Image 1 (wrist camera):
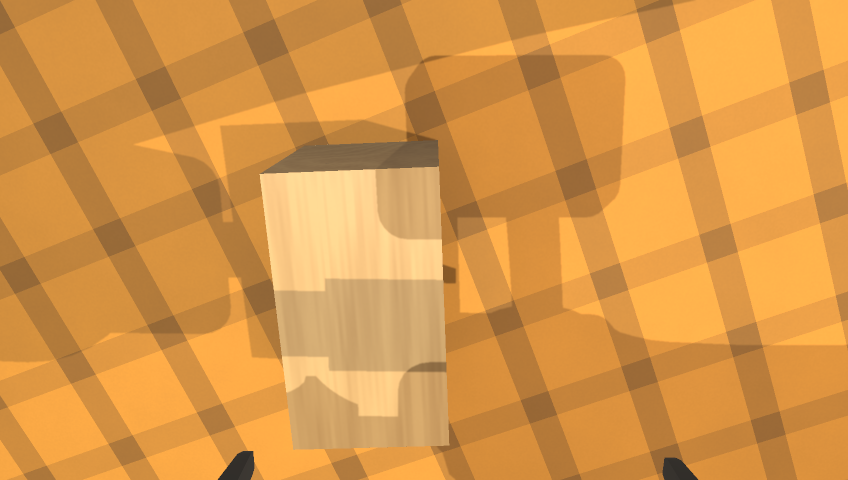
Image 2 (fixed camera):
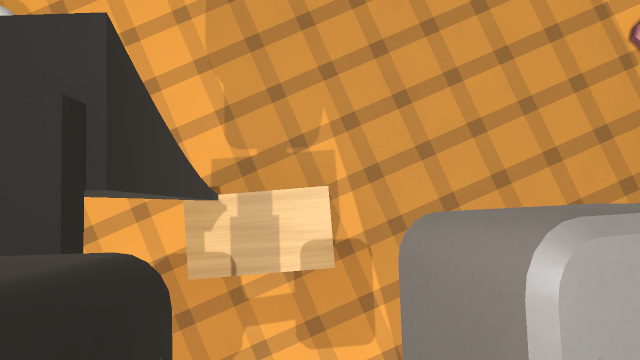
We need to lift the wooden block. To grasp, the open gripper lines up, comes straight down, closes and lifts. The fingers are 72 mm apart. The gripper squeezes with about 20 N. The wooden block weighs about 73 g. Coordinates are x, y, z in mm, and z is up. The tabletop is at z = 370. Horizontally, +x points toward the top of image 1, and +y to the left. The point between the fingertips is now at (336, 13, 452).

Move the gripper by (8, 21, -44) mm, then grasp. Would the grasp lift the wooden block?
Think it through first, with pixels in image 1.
Open fingertips: (216, 314) and (511, 317)
Their height above the table: 38 mm
Way in: clear.
The fingers overlap it by 8 mm from their tips.
Width at the pads: 38 mm
Once gripped, the pads press on it head-on.
Weight: about 73 g
Center of mass: (370, 283), 3 mm horizontally from the middle of where it's gripped
The pads can hold that.
Answer: Yes.

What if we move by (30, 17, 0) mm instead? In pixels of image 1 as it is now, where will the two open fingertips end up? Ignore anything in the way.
(134, 300) and (577, 305)
